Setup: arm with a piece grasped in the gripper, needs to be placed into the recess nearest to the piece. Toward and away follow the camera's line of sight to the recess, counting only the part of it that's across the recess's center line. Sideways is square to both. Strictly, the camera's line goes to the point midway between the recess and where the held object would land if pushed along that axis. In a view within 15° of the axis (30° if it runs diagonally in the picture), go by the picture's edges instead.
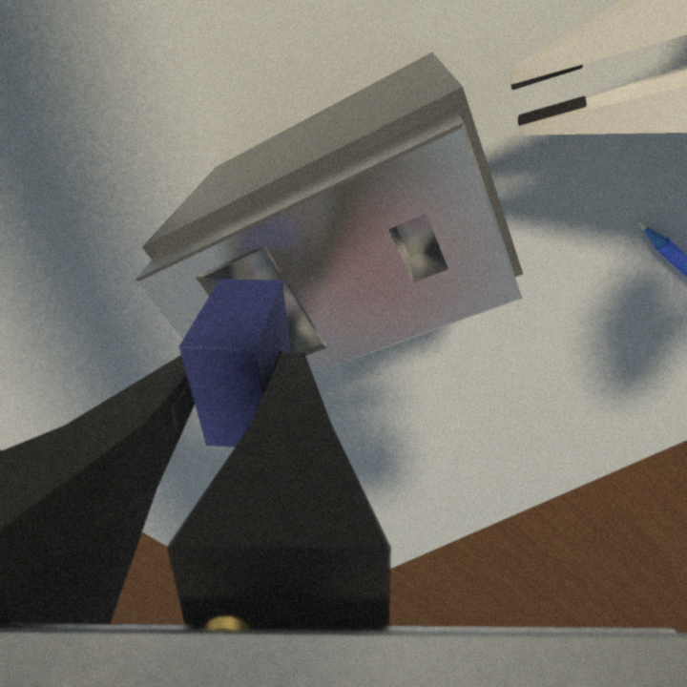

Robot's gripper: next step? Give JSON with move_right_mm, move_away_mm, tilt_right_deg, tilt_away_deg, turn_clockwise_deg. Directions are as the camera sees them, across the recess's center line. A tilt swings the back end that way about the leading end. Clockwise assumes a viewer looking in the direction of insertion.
{"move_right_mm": 0.1, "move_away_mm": 1.0, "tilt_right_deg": 2, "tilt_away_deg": -2, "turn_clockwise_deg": -25}
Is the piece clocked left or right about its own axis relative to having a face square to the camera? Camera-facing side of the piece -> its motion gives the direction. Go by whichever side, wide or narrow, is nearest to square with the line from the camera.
Left
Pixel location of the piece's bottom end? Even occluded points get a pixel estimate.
(258, 327)
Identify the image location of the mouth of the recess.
(263, 313)
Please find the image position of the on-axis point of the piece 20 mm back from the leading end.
(240, 371)
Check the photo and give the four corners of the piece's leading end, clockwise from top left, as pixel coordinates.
(219, 278), (282, 279), (293, 371), (237, 369)
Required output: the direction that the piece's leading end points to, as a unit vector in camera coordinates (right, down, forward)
[0.09, -0.59, 0.81]
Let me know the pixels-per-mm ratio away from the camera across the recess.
2.7
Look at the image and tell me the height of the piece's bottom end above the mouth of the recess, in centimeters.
0.94
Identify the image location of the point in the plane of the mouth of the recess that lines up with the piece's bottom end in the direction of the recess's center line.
(264, 310)
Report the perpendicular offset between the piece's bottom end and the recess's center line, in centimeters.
0.10
